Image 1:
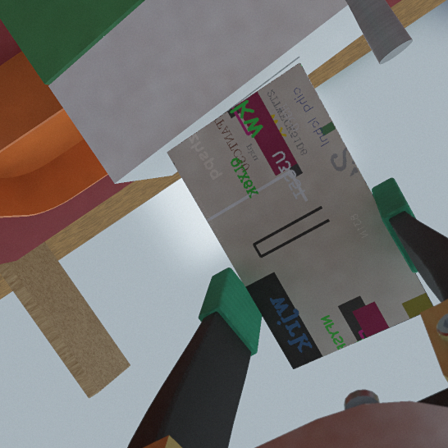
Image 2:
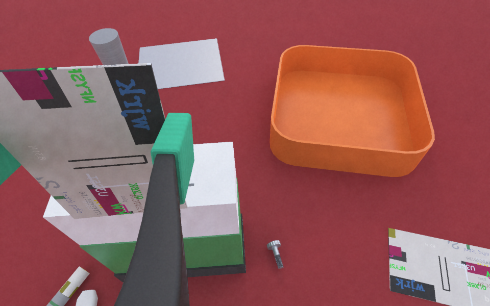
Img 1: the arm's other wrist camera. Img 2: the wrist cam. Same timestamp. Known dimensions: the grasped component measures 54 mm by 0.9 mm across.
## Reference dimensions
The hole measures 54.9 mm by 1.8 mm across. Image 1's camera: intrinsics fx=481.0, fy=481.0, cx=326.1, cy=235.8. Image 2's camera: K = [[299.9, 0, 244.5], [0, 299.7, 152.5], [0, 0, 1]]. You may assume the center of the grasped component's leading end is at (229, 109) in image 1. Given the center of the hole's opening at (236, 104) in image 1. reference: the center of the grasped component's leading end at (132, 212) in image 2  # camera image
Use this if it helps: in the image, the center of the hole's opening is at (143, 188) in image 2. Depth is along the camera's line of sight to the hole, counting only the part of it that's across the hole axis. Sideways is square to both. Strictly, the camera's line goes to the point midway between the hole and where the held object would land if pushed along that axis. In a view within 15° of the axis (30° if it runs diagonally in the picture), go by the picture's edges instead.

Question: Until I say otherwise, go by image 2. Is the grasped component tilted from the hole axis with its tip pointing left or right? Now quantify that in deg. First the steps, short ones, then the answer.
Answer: Tip at (132, 212)
50 mm back along its center line: (95, 151)
If it were straight, that would be at (86, 151)
The difference has a component of 8.2 px right
At about 3.03 px/mm, that's 8.2 / 3.03 = 2.7 mm
Its tail end leans asin(2.7 / 50) = 3° that way, so its tip points left
Answer: 3° left

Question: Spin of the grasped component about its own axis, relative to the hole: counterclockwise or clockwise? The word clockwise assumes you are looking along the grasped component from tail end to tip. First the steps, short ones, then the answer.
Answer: Across its tip, its midline runs from (77, 218) to (184, 207)
Matched to the hole, that would run from (78, 215) to (184, 210)
So it's rolled about 4° counterclockwise
Answer: Counterclockwise

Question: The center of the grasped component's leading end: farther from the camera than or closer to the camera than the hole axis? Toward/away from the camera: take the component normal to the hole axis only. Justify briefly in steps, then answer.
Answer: Image 2: tip at (132, 212), hole at (143, 188)
Image 1: tip at (229, 109), hole at (236, 104)
Let g be the gap along the axis, d the offset away from image 2's camera, and s the offset to the right in image 2
s ≈ -11.0 mm
In image 2 it looks -7.9 mm out along the axis: 0.59 g + 0.81 d + 0.04 s = -7.9
In image 1 it looks 0.3 mm out along the axis: 0.97 g + 0.16 d + 0.2 s = 0.3
Solving: g = 4.7 mm, d = -12.6 mm
Answer: Closer

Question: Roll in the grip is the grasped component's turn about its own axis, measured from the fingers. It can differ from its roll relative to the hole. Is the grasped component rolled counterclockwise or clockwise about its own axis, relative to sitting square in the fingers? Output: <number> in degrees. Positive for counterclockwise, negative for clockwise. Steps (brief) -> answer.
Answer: Across its tip, its midline runs from (77, 218) to (184, 207)
Square in the fingers, that would run from (79, 211) to (184, 214)
So it's rolled about 8° counterclockwise
Answer: 8

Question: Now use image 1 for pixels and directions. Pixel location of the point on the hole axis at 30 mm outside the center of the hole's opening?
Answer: (283, 176)

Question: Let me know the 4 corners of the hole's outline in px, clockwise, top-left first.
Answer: (178, 147), (297, 57), (298, 58), (181, 147)

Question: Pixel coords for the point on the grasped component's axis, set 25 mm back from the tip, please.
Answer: (269, 178)

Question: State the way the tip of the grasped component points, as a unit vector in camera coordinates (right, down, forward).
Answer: [-0.49, -0.87, -0.08]

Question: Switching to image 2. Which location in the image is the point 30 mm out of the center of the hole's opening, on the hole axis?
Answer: (123, 155)

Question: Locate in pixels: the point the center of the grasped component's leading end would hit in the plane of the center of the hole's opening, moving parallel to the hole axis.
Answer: (135, 216)

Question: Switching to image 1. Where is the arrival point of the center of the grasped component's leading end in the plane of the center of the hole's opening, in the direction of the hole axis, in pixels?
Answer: (221, 97)
